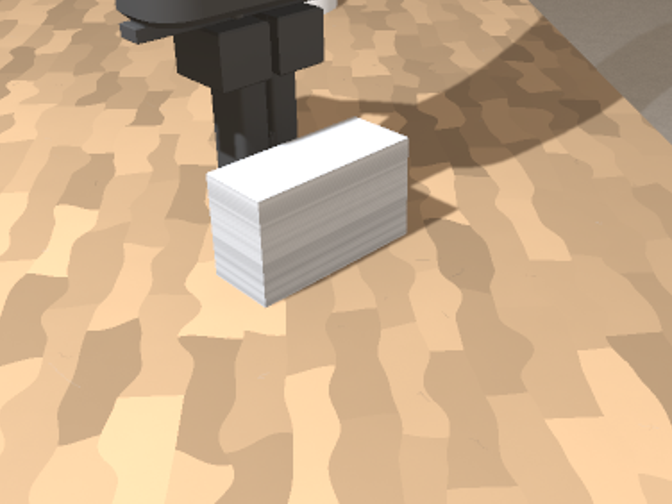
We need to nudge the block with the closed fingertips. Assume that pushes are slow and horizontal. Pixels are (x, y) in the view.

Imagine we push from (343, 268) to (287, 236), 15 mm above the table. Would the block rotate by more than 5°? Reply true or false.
true
